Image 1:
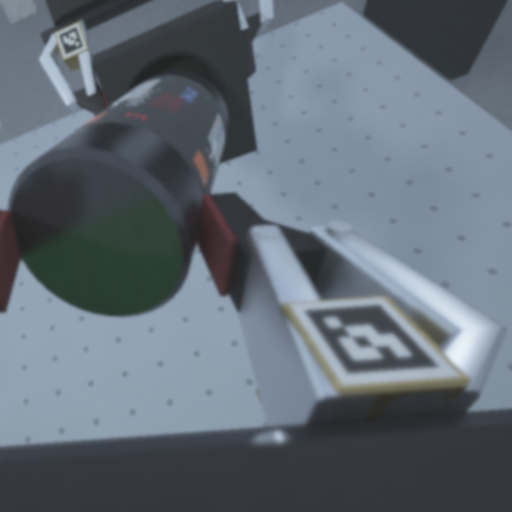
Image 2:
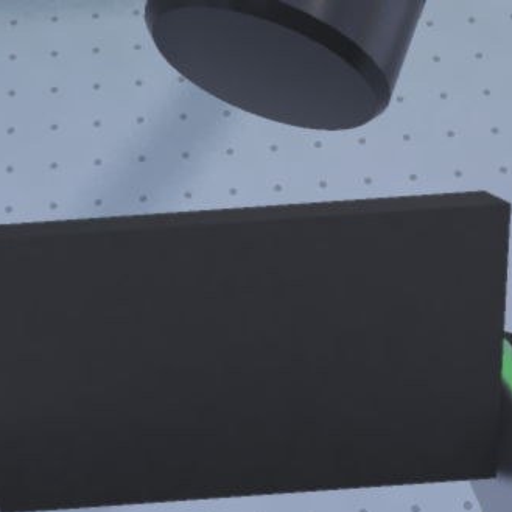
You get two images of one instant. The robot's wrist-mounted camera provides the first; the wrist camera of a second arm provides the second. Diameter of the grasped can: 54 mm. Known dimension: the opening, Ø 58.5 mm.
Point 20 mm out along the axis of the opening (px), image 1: [181, 120]
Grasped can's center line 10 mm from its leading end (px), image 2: [279, 29]
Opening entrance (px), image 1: [174, 111]
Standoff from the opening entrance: 3.28 cm
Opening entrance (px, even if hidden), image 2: [249, 240]
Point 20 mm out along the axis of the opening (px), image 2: [243, 150]
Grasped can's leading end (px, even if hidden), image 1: [174, 127]
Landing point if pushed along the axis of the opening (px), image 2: [273, 238]
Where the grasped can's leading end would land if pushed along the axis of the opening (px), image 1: [164, 112]
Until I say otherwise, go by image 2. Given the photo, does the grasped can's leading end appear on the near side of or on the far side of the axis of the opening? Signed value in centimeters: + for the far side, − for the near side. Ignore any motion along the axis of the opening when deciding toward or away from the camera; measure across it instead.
-0.15
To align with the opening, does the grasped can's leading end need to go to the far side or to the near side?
Far side
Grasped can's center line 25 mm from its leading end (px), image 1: [164, 142]
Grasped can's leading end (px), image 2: [265, 82]
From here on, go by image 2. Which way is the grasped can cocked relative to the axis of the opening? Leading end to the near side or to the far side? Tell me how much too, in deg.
6° to the far side
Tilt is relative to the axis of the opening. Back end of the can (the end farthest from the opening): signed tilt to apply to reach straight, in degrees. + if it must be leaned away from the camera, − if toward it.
6°
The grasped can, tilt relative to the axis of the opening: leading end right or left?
Left
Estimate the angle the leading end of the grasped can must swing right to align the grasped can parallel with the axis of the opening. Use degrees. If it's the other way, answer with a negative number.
21
